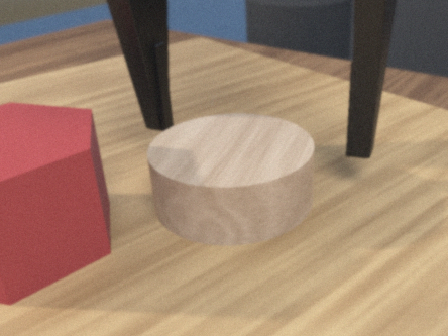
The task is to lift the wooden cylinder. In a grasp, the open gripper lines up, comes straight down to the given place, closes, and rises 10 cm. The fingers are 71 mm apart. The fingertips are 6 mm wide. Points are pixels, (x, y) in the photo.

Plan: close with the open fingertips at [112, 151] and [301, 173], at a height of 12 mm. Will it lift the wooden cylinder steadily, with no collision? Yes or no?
No
